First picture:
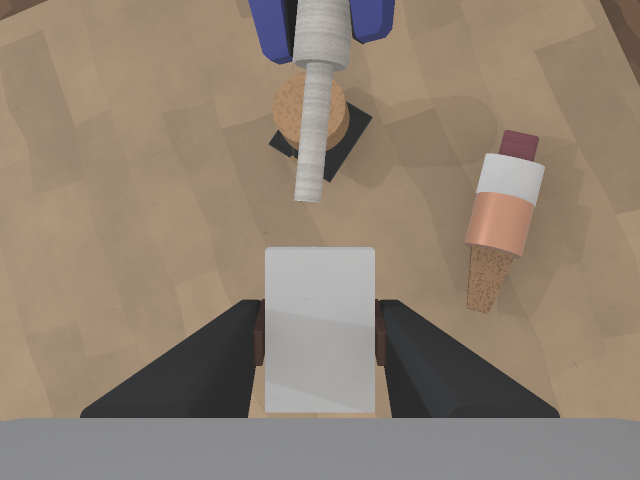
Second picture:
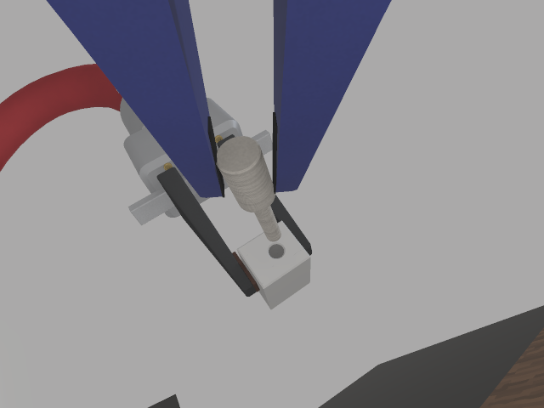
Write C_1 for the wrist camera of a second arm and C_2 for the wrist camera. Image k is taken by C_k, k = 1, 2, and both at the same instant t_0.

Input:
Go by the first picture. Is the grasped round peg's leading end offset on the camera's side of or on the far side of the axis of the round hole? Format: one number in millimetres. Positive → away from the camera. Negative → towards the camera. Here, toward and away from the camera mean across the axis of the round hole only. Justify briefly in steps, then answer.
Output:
The first picture: tip at (307, 201), round hole at (313, 246)
The second picture: tip at (273, 234), round hole at (276, 250)
Let g be the gap along the axis, d the offset away from the first picture's camera, and s the offset to the right in the first picture
s ≈ -1.4 mm
In the first picture it looks 10.3 mm out along the axis: 1.0 g + 0.01 d = 10.3
In the second picture it looks 6.5 mm out along the axis: 0.39 g - 0.84 d - 0.39 s = 6.5
Solving: g = 10.3 mm, d = -2.3 mm
So: -2.3
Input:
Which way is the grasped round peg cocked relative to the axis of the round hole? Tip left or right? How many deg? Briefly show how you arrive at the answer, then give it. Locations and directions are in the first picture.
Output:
Tip at (307, 201)
30 mm back along its center line: (319, 70)
If it were straight, that would be at (307, 71)
The difference has a component of 12.3 px right
At about 4.37 px/mm, that's 12.3 / 4.37 = 2.8 mm
Its rear end leans asin(2.8 / 30) = 5° that way, so its tip points left
So: left, 5 degrees
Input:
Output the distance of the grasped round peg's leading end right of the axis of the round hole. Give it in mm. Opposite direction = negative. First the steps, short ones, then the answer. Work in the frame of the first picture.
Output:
Tip at (307, 201), round hole at (313, 246)
Gap along the axis ≈ 10.3 mm
Pushed straight in, it lands at (307, 246)
Its miss has a component of 6.0 px left
Scale that way ≈ 4.33 px/mm
Offset = 6.0 / 4.33 = 1.4 mm
So: -1.4
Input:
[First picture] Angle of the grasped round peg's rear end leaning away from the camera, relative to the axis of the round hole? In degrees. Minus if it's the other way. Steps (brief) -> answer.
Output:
If it were straight, the grasped round peg would be seen about 94° from end-on
It's seen about 91° from end-on
Its rear end leans 94 - 91 = 3° towards the camera, so its tip points away from the camera
So: -3
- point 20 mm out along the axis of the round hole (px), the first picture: (313, 161)
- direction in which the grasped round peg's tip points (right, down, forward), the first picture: [-0.09, 0.99, 0.04]
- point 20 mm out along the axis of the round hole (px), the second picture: (272, 230)
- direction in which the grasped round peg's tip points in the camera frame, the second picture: [0.19, 0.48, 0.86]
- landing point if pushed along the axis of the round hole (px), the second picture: (275, 244)
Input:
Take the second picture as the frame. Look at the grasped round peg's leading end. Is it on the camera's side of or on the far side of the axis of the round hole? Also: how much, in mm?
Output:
far side, 2.7 mm
